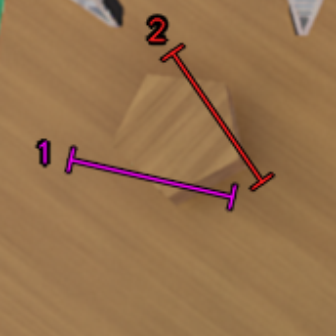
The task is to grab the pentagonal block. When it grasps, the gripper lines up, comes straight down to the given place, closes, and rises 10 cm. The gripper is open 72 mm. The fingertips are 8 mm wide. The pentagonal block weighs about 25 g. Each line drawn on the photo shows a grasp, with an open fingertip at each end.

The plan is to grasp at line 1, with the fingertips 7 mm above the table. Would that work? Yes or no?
No
